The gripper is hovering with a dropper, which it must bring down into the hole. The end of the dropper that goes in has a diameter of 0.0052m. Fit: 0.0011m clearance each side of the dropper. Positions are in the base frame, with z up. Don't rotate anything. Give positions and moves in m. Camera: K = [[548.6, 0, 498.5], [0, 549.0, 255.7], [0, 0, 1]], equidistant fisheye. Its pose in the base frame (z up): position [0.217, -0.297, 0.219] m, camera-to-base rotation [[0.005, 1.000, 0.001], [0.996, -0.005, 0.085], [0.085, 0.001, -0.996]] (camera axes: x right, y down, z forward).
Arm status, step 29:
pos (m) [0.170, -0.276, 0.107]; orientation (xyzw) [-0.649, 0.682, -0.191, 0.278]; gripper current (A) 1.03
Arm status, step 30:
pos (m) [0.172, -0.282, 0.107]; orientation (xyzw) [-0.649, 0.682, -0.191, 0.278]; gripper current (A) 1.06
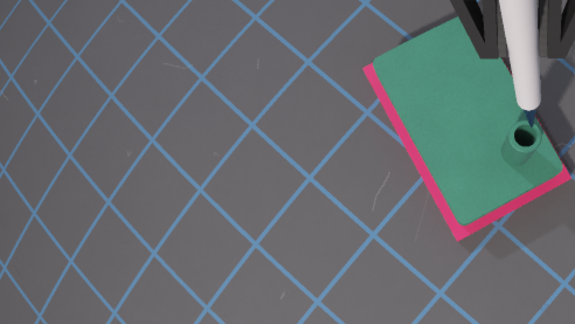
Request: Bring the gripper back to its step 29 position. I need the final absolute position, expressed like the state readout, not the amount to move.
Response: [0.170, -0.276, 0.107]
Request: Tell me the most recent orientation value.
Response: [-0.649, 0.682, -0.191, 0.278]
